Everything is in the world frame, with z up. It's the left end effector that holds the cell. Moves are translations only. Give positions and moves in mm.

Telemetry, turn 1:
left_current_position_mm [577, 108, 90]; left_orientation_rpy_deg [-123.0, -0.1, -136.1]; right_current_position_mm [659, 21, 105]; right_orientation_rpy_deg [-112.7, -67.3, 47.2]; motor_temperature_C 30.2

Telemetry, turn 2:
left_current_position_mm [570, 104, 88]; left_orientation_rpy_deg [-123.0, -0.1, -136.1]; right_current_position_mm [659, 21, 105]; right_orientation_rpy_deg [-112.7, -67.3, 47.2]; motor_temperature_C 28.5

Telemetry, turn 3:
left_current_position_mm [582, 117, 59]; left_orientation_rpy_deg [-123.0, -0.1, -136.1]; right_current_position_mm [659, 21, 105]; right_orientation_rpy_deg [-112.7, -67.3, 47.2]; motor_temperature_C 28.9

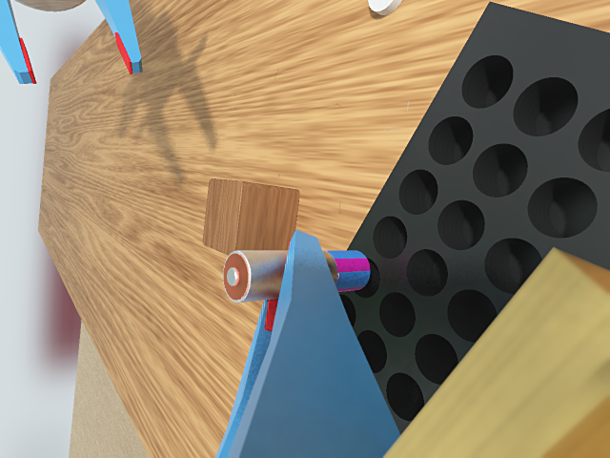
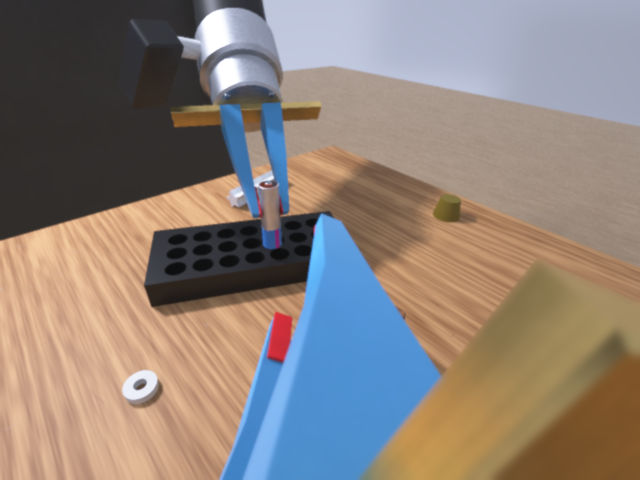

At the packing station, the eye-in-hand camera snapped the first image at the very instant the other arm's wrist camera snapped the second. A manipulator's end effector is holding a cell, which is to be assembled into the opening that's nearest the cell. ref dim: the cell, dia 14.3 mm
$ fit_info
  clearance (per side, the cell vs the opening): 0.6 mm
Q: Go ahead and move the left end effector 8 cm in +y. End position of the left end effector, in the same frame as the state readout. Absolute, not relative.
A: [582, 197, 59]

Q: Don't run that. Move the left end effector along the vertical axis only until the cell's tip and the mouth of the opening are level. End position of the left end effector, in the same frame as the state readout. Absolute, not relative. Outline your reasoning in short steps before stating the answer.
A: Now at [582, 117, 59]
Move by [0, 0, -9]
x: 582 + 0 = 582
y: 117 + 0 = 117
z: 59 - 9 = 50
=> [582, 117, 50]
